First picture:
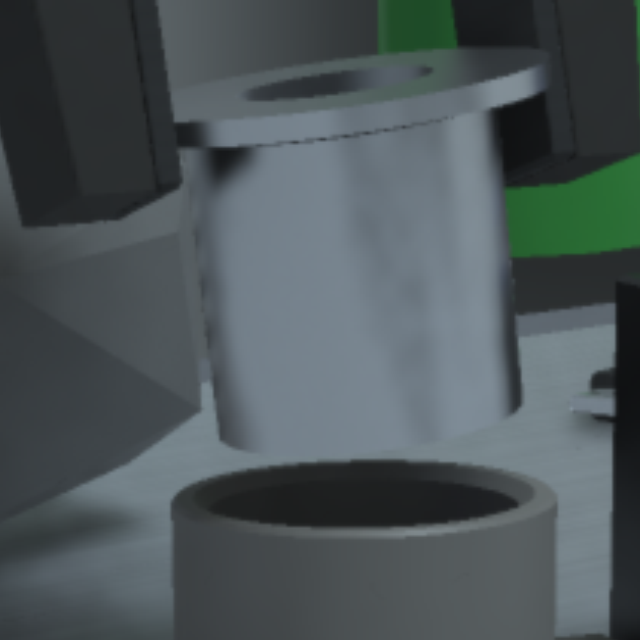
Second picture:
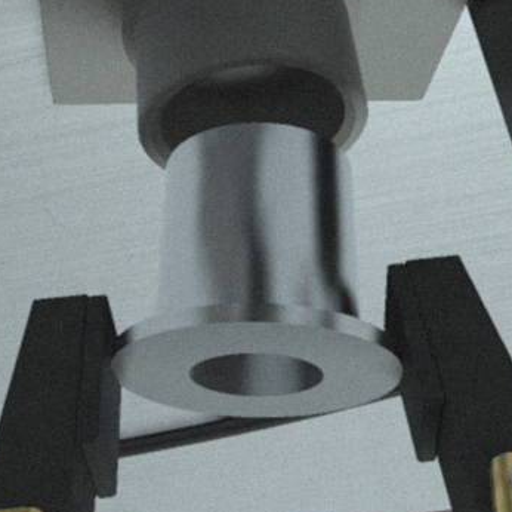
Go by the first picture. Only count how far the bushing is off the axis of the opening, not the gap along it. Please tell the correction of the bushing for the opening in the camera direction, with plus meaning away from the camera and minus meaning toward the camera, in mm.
+1.1 mm
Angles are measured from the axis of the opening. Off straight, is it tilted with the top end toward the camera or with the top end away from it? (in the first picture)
Top toward
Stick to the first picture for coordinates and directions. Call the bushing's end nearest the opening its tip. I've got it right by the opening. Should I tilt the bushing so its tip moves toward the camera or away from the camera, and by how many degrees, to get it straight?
Tip toward the camera, 3°
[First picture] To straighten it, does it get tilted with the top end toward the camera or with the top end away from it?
Top away
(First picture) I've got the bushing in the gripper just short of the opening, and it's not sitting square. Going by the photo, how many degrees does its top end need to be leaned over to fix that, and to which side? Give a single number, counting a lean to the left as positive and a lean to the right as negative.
-6°
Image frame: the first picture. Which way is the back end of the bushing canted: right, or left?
It's canted left.
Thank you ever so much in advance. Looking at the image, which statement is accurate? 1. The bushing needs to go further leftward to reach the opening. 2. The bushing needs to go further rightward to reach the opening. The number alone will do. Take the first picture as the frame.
1
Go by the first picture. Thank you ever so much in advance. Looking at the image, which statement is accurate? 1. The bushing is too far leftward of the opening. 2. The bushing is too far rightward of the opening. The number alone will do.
2
